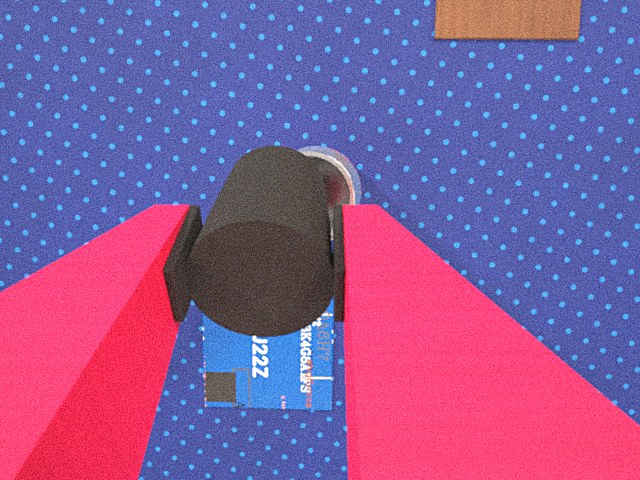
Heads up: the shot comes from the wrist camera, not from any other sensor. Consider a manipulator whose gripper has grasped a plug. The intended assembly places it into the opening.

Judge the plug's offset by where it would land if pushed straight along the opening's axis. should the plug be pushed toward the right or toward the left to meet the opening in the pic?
toward the right
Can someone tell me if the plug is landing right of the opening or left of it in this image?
It's landing left of it.
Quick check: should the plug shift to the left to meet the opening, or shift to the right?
It should shift to the right.
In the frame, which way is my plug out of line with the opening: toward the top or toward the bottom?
top
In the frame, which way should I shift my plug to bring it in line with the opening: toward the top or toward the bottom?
bottom
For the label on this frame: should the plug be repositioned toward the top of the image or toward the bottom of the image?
Bottom
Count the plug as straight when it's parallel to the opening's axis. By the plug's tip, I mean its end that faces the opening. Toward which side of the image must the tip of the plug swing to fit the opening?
Right
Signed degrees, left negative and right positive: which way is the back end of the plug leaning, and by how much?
+2°
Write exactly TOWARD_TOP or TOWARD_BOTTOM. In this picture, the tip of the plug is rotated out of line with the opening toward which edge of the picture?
TOWARD_TOP
